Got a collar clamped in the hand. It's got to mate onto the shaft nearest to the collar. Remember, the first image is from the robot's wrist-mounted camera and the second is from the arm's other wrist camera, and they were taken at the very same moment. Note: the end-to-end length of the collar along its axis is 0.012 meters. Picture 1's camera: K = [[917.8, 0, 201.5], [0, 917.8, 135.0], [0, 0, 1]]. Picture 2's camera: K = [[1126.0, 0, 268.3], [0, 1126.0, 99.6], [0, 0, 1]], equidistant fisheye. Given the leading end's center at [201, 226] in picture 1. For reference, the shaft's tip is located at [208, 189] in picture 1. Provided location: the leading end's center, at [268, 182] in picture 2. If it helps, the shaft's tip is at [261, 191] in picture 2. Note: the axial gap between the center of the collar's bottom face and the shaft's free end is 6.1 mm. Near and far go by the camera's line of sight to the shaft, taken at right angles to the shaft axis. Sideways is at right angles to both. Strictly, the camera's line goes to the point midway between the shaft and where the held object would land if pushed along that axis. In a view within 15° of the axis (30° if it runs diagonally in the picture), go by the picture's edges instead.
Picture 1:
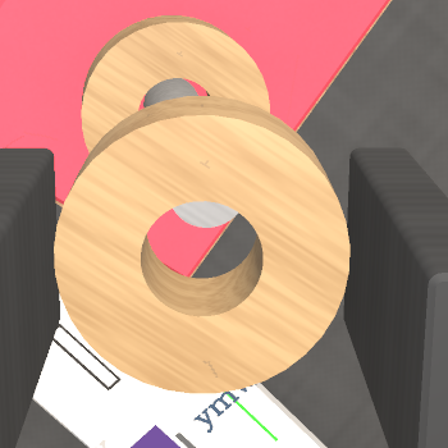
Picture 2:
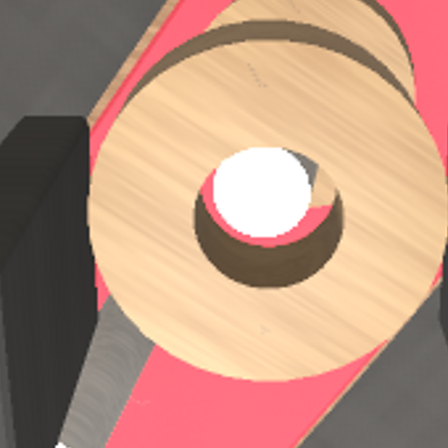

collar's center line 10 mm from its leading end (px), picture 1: [201, 254]
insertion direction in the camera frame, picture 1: [-0.12, -0.24, 0.96]
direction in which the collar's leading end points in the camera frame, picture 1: [0.00, -0.24, 0.97]
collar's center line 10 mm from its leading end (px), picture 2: [268, 213]
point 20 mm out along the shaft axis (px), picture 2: [234, 255]
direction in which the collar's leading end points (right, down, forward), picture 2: [0.00, -0.24, 0.97]
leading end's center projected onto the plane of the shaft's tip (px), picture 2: [275, 165]
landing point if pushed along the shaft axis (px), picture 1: [196, 211]
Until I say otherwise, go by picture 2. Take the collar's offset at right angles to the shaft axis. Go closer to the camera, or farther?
Farther.
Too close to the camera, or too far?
Too close.
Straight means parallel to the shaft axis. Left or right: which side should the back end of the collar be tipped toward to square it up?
Left
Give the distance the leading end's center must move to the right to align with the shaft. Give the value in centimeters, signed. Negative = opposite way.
-0.04
